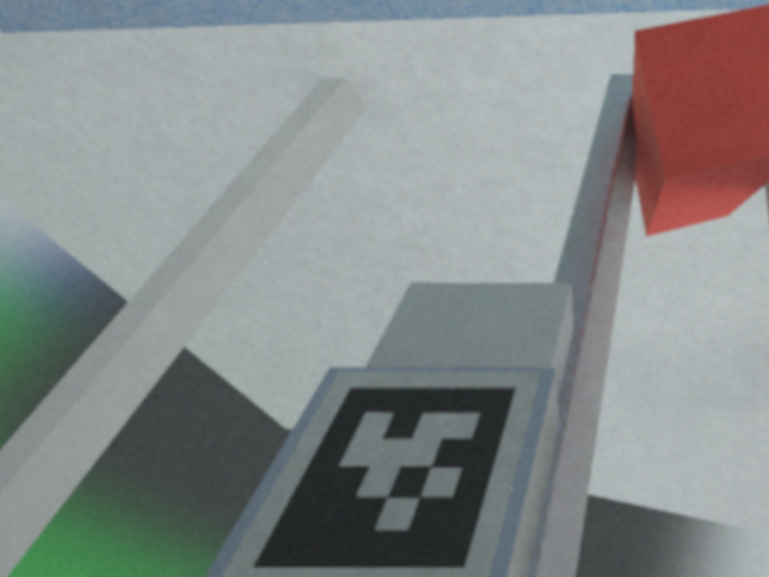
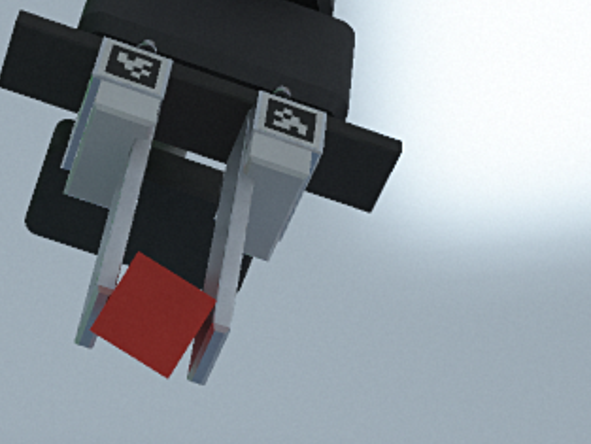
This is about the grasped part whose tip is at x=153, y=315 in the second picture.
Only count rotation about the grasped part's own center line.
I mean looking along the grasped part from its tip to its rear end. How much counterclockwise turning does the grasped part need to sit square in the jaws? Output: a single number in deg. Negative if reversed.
14

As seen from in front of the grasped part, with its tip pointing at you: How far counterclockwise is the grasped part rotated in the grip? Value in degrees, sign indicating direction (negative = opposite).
-14

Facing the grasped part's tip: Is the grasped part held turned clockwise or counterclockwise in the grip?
clockwise

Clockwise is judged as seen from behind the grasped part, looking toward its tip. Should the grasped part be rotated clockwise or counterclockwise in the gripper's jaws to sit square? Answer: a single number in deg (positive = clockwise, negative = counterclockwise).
14
